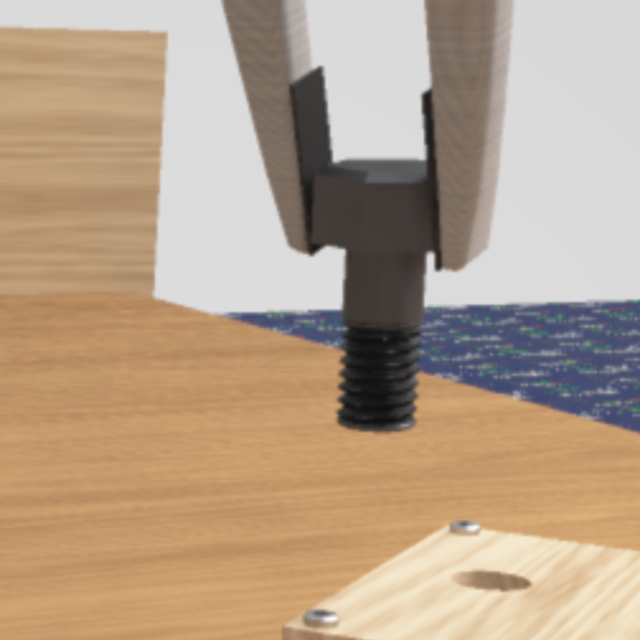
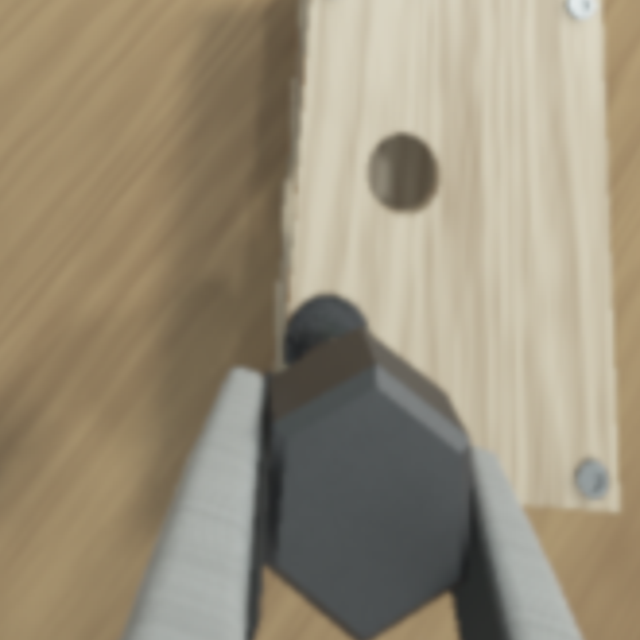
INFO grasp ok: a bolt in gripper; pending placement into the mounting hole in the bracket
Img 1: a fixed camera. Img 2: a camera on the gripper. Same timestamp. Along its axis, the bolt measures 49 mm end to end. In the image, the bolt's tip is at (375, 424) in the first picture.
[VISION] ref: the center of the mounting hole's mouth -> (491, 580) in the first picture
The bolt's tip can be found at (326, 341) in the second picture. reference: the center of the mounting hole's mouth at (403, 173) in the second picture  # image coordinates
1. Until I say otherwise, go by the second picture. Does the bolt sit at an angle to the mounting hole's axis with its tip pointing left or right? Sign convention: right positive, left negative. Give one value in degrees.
1
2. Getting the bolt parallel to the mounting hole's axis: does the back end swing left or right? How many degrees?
1 deg right
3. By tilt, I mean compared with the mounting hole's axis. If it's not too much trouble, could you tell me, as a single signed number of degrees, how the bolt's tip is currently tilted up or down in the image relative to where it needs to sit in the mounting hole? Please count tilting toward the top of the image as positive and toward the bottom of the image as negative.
+3°
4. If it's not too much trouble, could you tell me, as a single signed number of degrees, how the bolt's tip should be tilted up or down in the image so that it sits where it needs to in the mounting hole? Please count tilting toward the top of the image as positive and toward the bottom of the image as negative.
-3°
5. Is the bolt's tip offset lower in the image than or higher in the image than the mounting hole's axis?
lower
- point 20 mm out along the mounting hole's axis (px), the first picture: (501, 484)
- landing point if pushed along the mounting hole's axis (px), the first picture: (361, 589)
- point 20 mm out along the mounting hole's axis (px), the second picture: (424, 190)
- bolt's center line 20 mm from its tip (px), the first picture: (382, 321)
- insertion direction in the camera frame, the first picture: [-0.04, 0.94, 0.33]
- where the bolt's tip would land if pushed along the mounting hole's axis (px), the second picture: (306, 286)
